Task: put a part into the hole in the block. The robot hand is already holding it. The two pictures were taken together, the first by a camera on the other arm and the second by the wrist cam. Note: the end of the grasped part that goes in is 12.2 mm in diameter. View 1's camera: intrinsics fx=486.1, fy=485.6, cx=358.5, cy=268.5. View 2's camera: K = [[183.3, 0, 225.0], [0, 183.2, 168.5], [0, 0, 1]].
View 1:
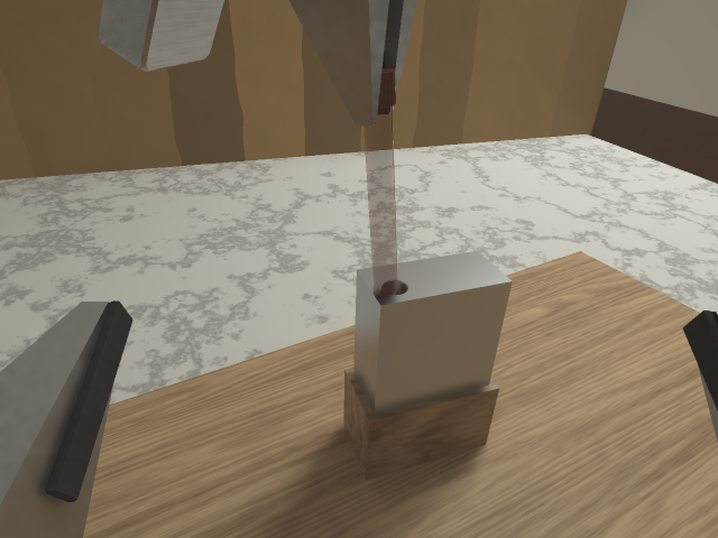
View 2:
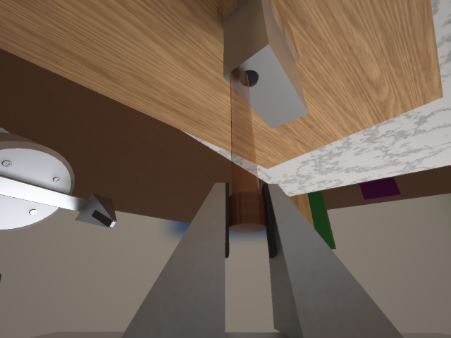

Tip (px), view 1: [385, 290]
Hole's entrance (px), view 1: [394, 287]
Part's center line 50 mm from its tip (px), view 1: [381, 195]
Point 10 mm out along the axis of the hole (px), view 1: [395, 270]
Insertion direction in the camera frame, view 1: [-0.03, 0.86, 0.51]
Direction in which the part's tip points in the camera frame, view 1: [0.07, 0.87, 0.49]
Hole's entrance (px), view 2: [248, 79]
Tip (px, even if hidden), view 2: [239, 77]
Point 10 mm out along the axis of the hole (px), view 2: [249, 89]
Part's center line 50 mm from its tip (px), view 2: [242, 131]
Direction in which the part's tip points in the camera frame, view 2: [0.01, -0.85, 0.52]
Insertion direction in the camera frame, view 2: [0.00, -0.90, 0.44]
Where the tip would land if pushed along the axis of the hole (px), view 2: [238, 76]
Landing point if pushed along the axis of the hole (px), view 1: [385, 293]

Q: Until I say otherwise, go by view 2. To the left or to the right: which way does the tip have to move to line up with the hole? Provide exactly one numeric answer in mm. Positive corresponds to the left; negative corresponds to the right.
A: -7

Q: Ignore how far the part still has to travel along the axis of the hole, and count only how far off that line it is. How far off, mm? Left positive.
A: 7 mm

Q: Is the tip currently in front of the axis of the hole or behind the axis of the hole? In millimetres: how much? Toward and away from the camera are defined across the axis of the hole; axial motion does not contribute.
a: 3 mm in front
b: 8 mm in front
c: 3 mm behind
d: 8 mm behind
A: a

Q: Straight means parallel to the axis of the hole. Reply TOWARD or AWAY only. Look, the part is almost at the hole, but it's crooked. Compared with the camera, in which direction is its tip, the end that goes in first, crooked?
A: AWAY
